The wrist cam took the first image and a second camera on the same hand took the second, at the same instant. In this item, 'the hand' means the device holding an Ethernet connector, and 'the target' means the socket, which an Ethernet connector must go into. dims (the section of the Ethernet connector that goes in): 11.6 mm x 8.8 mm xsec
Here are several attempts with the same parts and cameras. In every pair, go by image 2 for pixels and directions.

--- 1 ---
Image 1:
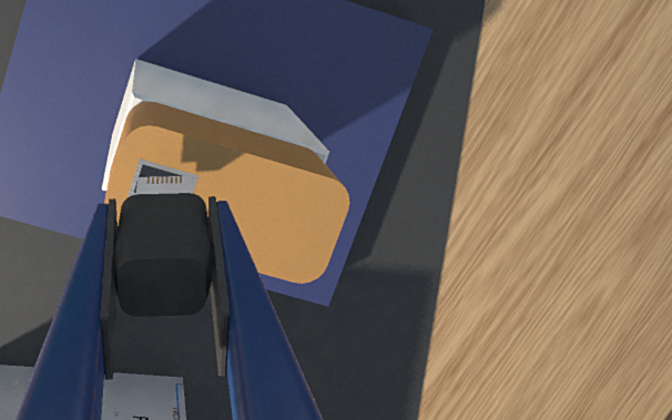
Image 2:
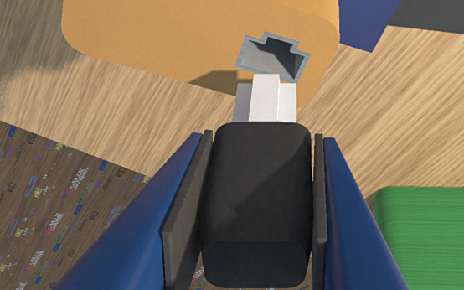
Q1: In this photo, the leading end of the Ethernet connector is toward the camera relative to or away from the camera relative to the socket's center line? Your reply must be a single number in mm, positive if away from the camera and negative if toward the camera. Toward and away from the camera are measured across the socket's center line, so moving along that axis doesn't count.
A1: 1.9
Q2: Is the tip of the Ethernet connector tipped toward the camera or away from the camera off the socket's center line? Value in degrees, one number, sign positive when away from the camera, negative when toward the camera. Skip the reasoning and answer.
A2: 6
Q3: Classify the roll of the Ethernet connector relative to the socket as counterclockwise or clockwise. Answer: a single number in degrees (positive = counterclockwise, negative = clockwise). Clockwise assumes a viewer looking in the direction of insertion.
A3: 19

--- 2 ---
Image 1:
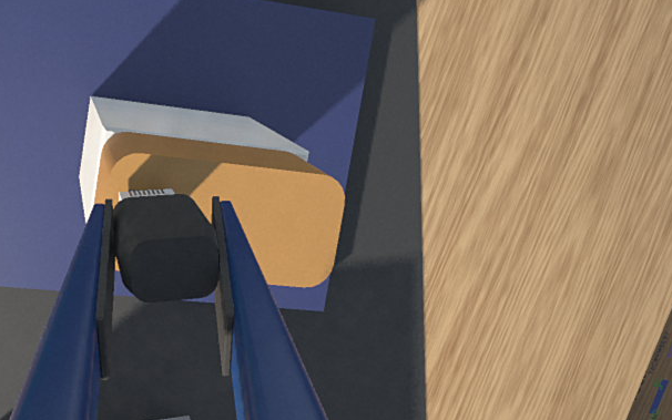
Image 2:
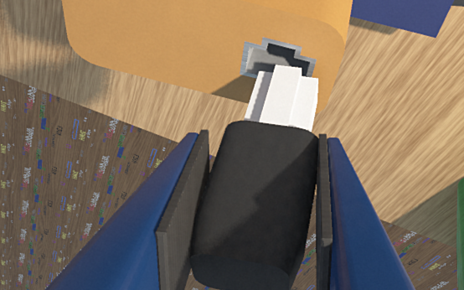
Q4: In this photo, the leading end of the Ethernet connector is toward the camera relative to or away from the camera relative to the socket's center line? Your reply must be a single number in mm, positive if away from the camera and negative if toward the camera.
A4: 2.1
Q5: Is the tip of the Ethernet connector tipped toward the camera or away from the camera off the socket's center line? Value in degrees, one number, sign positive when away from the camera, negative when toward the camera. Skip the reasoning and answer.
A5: 0
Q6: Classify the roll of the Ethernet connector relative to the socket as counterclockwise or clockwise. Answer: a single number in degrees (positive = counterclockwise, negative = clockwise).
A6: 10

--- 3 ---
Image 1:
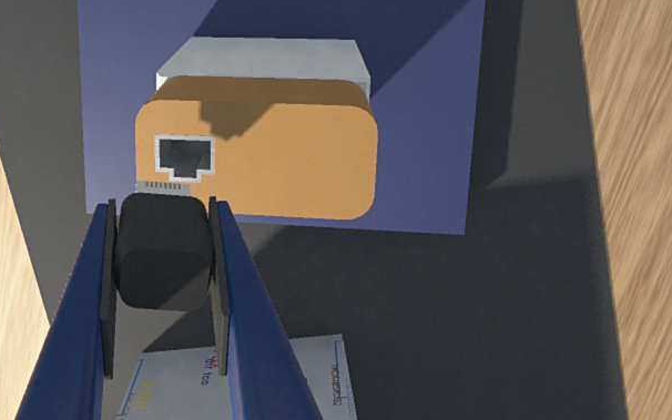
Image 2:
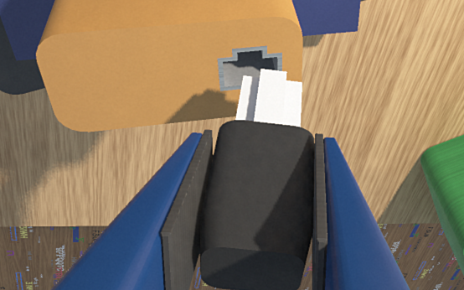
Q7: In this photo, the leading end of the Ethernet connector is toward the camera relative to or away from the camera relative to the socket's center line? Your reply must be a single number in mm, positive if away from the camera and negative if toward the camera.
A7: -4.9
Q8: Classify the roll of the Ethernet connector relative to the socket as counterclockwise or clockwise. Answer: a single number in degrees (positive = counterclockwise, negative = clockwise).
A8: -6

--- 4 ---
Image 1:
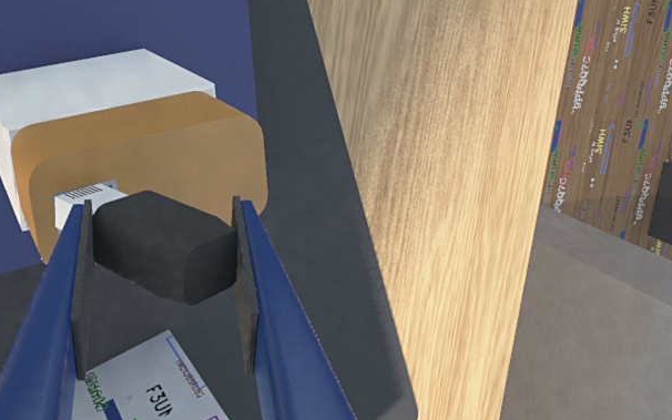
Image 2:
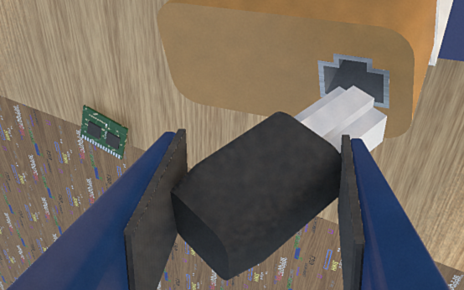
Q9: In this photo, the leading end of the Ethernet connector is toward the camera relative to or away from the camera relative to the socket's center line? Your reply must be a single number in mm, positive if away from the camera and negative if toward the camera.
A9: 1.9
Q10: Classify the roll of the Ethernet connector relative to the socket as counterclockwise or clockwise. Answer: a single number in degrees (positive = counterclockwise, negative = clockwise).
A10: -7
